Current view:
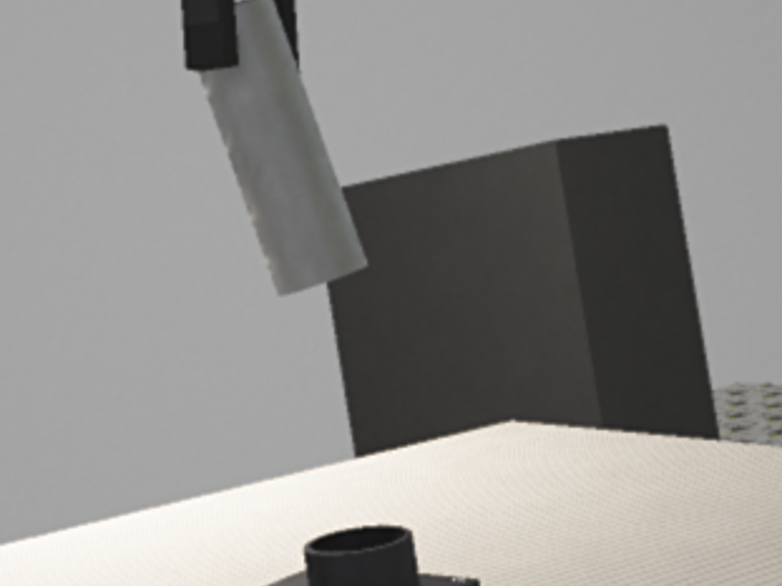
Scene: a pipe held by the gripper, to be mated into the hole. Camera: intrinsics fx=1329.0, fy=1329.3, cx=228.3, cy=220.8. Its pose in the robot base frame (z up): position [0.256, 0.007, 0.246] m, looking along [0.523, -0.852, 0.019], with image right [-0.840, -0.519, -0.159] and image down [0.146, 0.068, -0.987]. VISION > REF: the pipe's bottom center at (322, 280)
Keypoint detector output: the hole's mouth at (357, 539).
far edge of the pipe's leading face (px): (322, 277)
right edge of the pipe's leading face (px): (367, 264)
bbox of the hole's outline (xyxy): [309, 526, 405, 552]
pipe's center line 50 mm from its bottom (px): (272, 138)
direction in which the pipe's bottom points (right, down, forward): [0.34, 0.94, 0.00]
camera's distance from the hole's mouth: 45.6 cm
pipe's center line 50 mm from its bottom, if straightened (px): (298, 132)
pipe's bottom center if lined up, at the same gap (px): (315, 281)
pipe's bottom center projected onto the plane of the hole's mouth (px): (364, 538)

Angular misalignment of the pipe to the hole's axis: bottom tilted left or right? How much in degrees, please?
right, 10°

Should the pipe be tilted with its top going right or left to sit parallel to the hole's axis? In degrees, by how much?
right, 10°

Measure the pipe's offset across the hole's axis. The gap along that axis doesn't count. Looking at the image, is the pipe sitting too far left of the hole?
No

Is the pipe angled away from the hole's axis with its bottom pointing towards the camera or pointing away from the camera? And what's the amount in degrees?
away, 2°

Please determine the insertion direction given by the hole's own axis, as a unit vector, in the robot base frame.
[0.00, 0.00, -1.00]

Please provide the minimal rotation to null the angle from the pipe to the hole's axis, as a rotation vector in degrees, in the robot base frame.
[6, -8, 0]

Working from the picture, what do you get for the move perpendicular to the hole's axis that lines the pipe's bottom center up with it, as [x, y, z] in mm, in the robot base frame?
[2.7, 0.4, 0.0]

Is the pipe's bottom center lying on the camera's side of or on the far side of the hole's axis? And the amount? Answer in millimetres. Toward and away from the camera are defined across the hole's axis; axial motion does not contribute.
Can't tell exactly from this view: probably between 9.0 mm to the camera's side and 6.0 mm to the far side. I'd look again from closer, or from another side.
